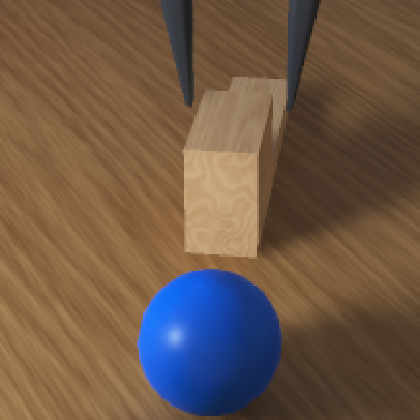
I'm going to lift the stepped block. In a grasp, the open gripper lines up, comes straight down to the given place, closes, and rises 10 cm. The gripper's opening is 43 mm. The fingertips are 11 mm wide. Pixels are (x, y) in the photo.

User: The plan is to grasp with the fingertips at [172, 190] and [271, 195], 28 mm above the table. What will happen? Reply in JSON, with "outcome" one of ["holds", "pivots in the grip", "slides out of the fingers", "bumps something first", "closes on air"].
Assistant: {"outcome": "holds"}
